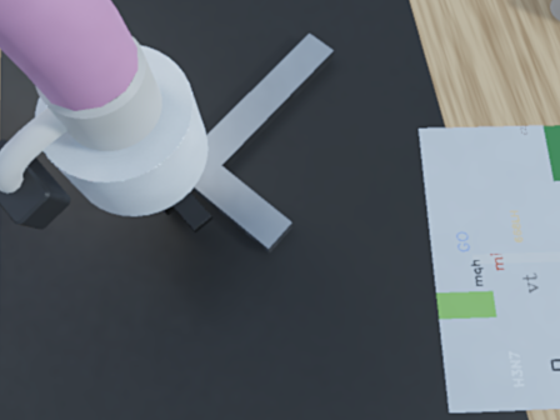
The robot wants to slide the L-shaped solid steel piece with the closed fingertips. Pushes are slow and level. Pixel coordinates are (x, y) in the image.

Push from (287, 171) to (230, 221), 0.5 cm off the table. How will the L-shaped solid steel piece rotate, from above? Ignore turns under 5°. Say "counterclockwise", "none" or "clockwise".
clockwise
